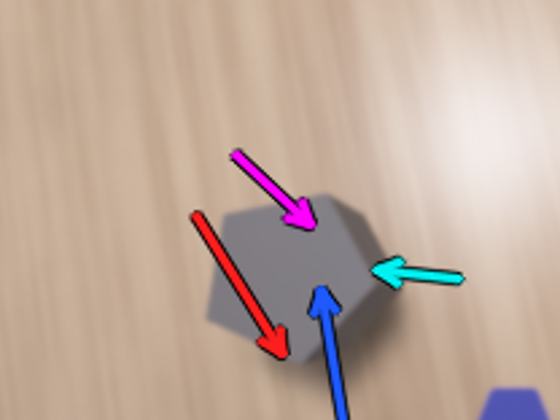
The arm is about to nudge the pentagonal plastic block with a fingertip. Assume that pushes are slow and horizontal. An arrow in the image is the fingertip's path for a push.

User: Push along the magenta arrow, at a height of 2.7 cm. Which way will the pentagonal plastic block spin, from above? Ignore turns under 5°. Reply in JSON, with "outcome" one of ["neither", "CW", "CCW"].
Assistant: {"outcome": "CW"}
